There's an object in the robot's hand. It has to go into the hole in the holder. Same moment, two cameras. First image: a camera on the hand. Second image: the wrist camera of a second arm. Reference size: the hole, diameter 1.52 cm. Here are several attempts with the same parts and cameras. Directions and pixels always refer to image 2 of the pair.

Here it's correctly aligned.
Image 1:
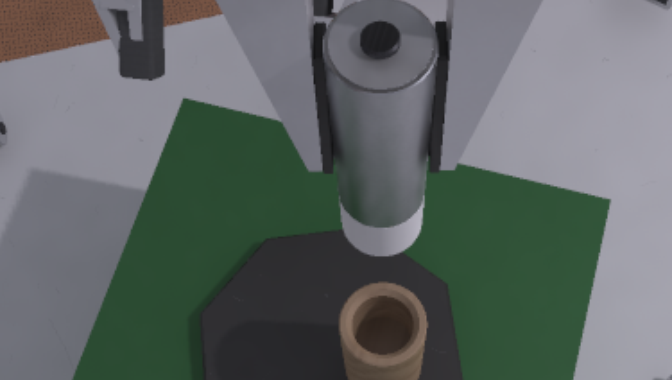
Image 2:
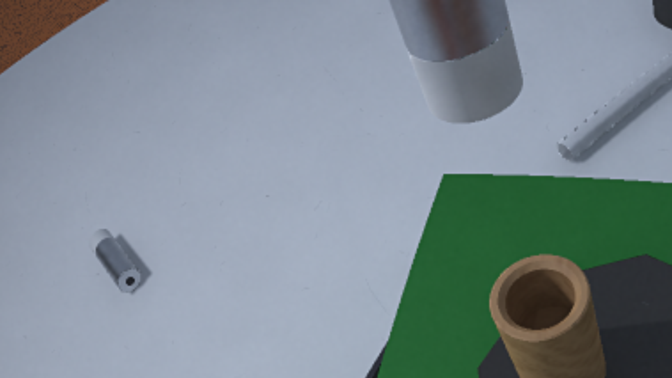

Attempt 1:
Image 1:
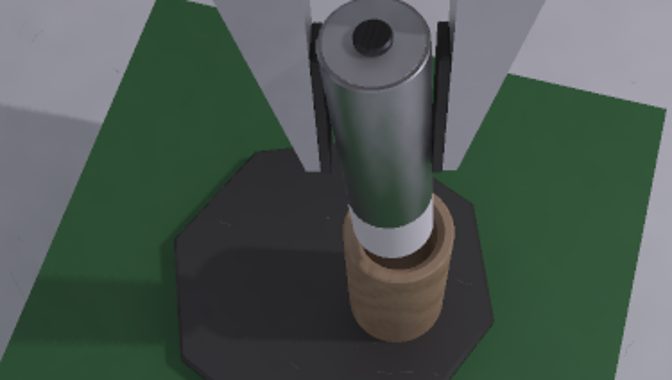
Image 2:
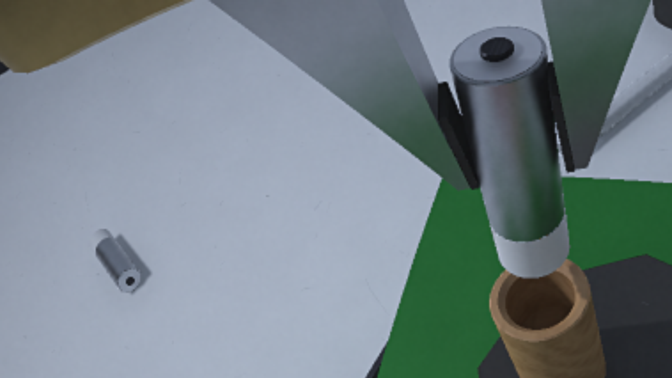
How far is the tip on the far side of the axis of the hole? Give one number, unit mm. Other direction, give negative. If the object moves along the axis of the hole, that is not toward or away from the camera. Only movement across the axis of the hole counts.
3.4
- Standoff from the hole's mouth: 11.3 mm

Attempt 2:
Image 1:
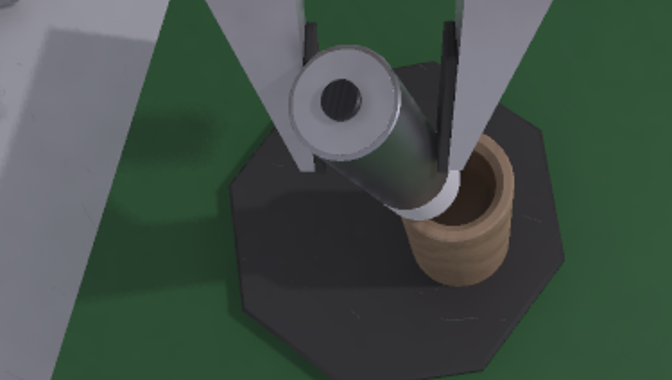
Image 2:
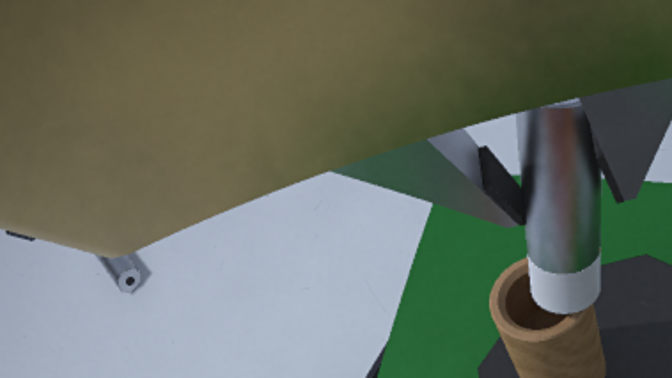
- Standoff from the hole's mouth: 1.3 mm

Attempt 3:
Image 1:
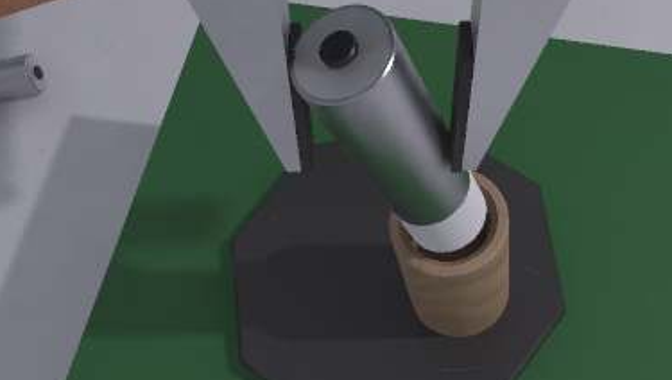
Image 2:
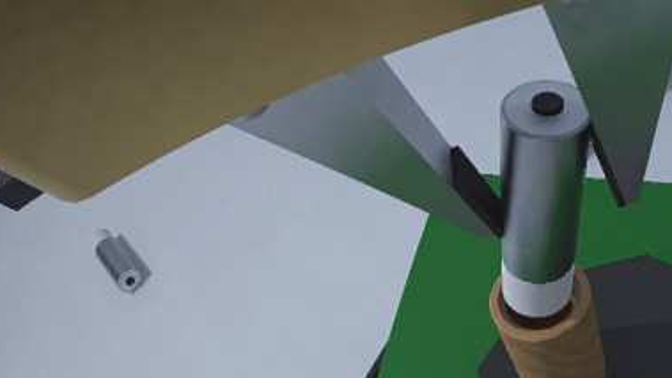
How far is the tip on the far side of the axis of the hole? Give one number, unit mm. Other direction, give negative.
0.2
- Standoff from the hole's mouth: 2.2 mm
